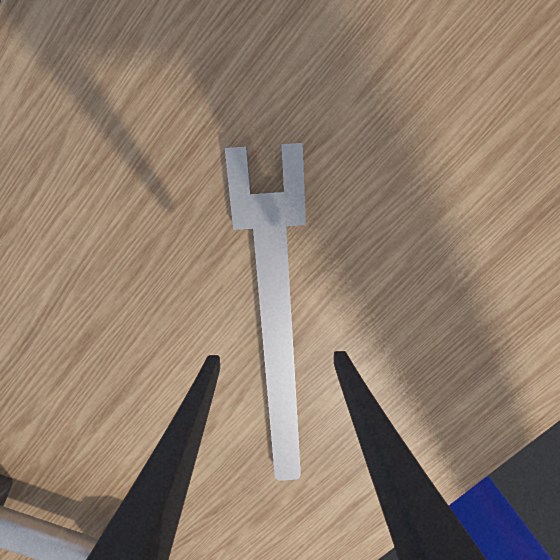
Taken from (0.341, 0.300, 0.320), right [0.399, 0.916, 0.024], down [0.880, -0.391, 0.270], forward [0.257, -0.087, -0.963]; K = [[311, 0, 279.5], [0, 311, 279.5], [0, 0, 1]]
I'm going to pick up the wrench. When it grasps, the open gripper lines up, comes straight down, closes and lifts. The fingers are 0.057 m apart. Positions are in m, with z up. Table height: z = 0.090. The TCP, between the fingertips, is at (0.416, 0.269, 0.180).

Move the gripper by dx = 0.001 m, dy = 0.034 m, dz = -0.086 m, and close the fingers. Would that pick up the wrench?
No.
